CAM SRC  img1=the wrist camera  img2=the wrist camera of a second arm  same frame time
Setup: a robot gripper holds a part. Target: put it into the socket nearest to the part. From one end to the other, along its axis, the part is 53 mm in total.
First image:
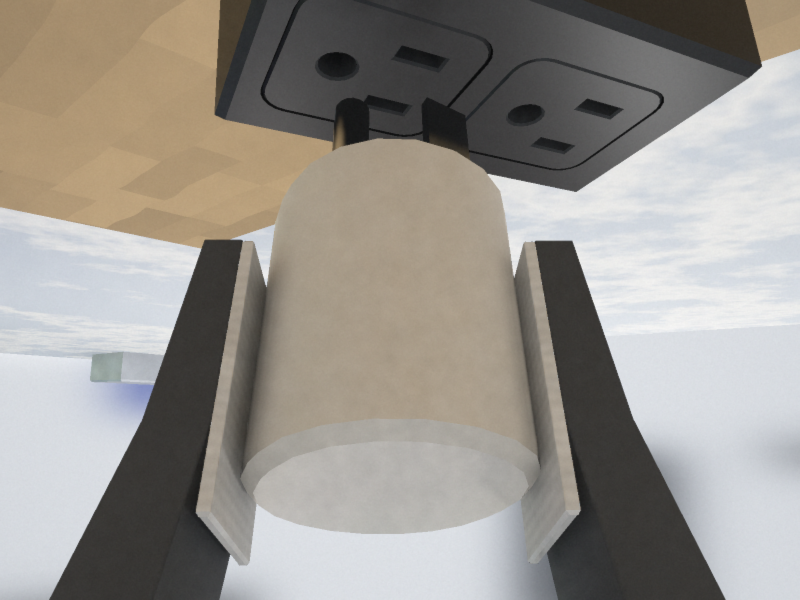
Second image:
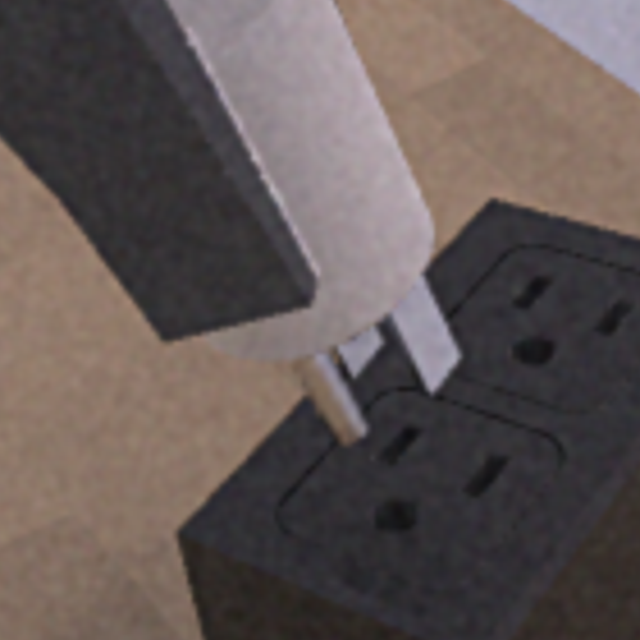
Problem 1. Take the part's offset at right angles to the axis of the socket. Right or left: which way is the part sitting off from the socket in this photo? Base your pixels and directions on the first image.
right
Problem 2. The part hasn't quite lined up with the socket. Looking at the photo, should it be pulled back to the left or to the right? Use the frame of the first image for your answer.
It should be pulled back to the left.
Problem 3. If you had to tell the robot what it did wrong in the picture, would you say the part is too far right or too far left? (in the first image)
I'd say it's too far right.
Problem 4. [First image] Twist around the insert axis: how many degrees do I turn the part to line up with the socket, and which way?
5°, counterclockwise
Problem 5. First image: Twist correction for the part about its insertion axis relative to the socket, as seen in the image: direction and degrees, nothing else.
counterclockwise 5°
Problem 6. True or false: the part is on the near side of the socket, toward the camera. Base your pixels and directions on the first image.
True
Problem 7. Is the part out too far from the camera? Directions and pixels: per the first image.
No
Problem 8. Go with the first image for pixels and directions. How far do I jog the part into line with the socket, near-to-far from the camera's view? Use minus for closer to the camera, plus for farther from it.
+4 mm
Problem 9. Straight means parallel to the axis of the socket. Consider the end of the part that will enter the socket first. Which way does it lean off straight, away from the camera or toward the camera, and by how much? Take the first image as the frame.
Away from the camera, 17°
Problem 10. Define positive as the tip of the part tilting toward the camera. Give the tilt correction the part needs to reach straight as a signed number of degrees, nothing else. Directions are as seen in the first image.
17
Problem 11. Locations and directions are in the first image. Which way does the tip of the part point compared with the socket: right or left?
Right
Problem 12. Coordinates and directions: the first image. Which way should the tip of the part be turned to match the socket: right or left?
Left
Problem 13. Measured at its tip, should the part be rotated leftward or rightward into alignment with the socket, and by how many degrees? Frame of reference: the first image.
Leftward, 2°
